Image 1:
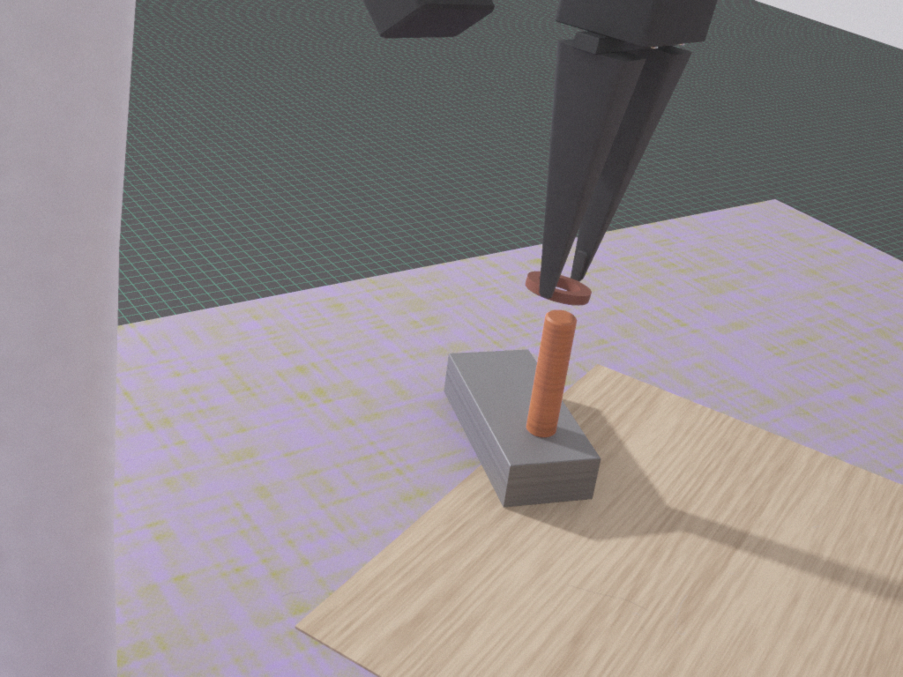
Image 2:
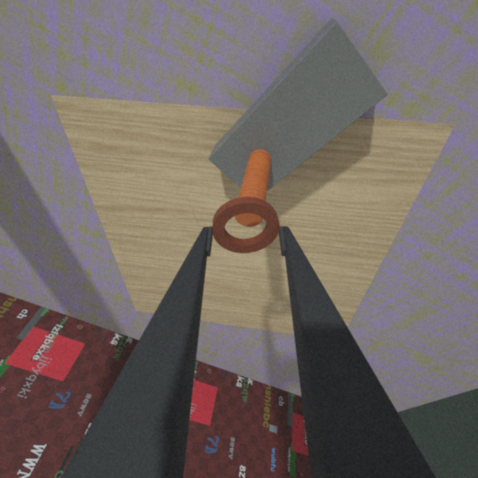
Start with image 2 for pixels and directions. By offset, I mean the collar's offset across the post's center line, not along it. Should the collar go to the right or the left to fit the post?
It should go to the right.

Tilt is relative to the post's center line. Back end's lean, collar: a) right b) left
a

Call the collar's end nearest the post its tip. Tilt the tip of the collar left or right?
Right

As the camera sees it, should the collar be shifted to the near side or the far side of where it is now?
the far side
